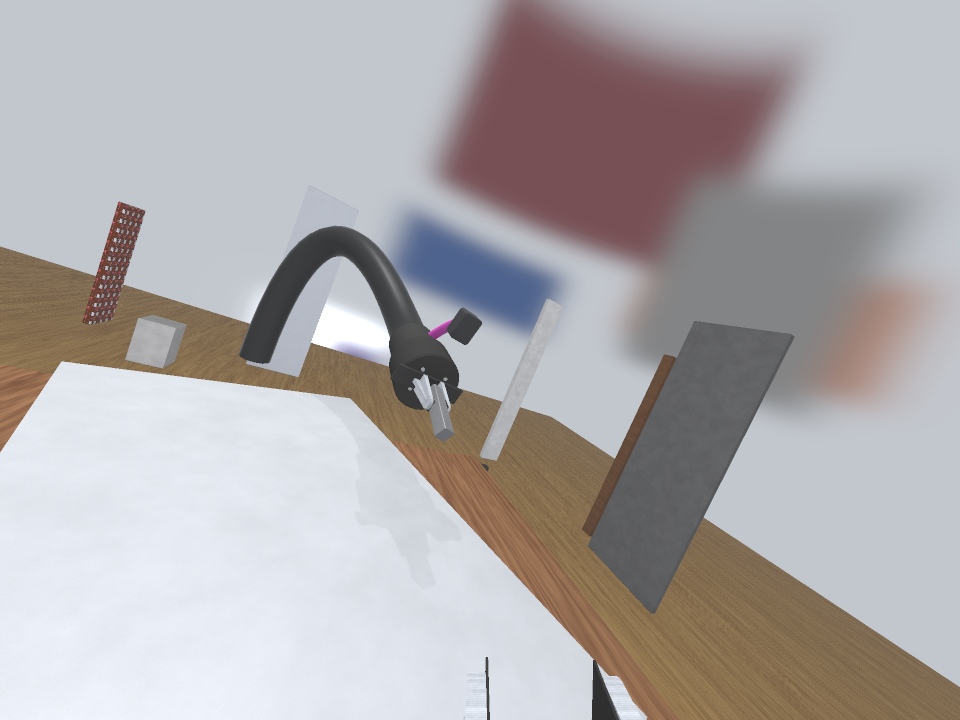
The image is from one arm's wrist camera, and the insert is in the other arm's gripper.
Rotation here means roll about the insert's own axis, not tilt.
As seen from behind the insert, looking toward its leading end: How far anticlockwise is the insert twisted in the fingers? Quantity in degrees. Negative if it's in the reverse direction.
+16
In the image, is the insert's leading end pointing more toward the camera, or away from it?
toward
